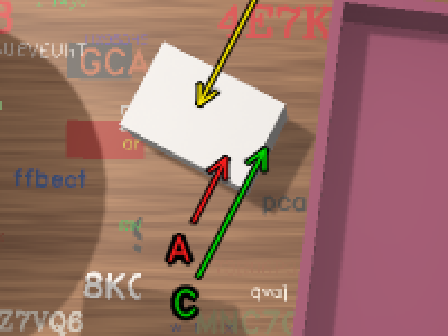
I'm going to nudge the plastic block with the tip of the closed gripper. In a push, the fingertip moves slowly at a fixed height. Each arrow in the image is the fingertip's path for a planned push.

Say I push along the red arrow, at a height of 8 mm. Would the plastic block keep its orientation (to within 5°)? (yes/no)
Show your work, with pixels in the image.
The push goes from [193, 221] to [225, 158].
In the image, it goes mostly up.
The center of mass is at [206, 121].
The push's line passes right of the center of mass.
Pushing up, right of the center of mass, turns it counterclockwise.
Answer: no
